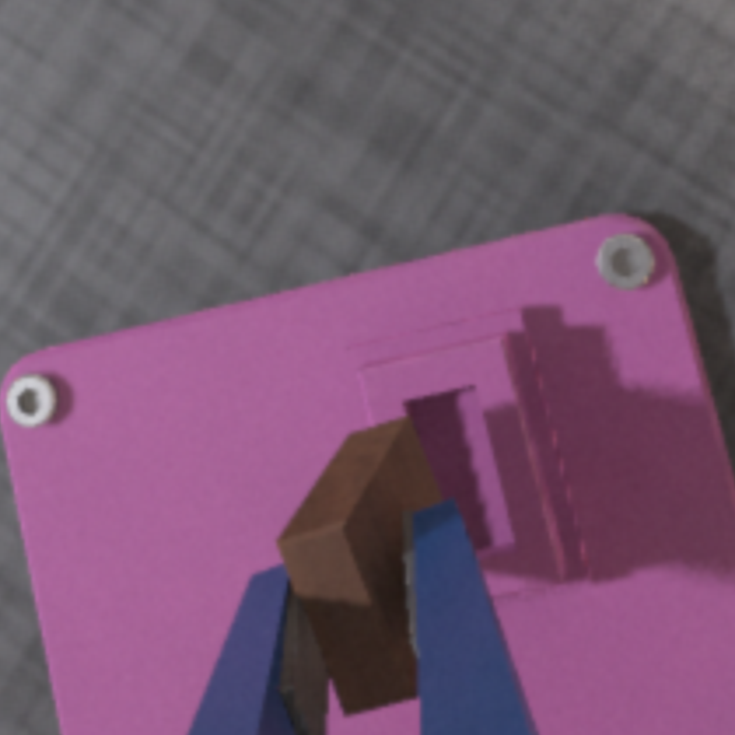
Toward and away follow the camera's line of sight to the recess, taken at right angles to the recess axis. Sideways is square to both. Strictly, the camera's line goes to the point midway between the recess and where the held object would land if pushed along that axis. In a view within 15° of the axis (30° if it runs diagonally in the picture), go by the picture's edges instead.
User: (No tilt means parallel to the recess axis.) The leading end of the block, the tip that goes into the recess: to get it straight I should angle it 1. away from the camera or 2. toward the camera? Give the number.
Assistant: 1
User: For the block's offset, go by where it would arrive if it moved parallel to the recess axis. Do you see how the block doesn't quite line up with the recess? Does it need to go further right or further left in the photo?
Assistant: It needs to go further right.
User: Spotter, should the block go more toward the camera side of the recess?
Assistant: Yes
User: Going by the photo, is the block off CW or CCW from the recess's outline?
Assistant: It's off 6° CCW.
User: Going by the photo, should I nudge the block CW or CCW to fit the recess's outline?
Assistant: Nudge it 6° CW.
